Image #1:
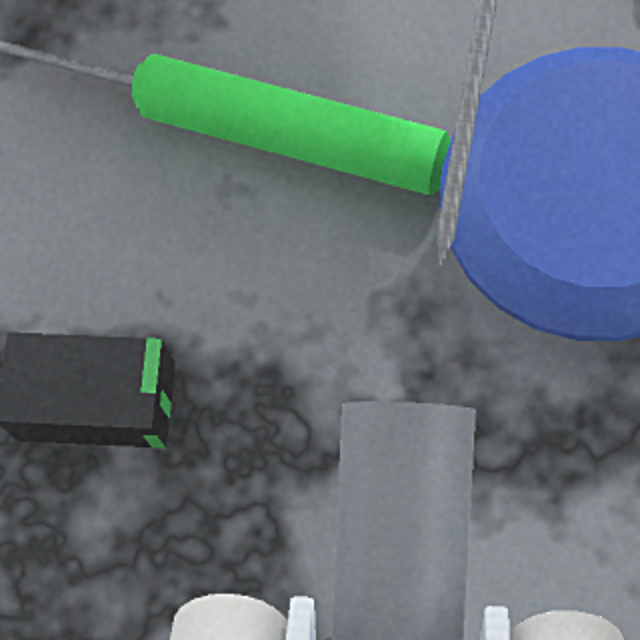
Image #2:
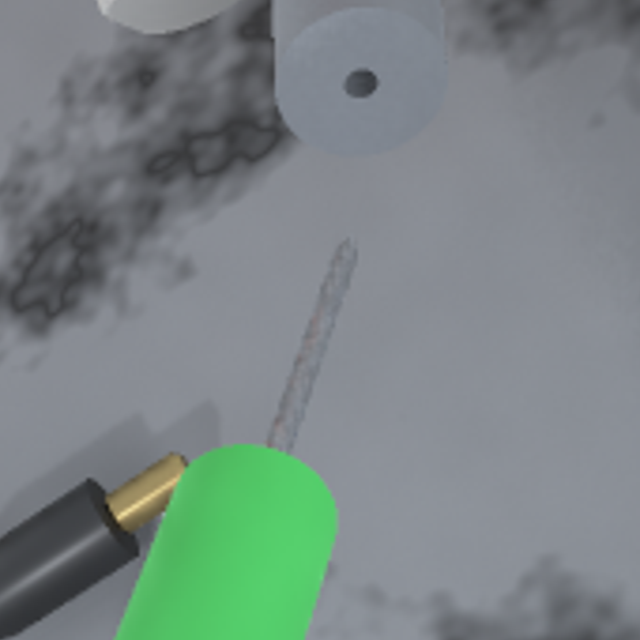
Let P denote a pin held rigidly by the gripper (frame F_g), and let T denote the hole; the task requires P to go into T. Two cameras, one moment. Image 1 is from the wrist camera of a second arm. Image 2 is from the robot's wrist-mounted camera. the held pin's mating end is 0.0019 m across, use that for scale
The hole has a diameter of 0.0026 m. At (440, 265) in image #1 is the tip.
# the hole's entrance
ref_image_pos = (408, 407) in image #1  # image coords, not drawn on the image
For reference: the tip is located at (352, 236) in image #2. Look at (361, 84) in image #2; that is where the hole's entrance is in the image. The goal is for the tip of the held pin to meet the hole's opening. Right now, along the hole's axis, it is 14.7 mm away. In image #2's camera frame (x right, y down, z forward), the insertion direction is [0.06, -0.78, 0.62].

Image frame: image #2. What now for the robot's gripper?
Swing the pin's rear end 12° right and 9° to the far side, pivoting on its tip. Move the pin 1 mm right and 3 mm to the near side. Then slide it straight in.
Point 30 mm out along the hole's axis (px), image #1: (423, 100)
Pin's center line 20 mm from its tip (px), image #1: (478, 53)
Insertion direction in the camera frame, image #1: [-0.05, 1.00, 0.09]
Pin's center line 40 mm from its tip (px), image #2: (238, 560)
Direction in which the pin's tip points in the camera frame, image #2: [0.28, -0.68, 0.68]
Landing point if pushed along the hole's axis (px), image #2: (346, 121)
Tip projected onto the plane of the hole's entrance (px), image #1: (433, 410)
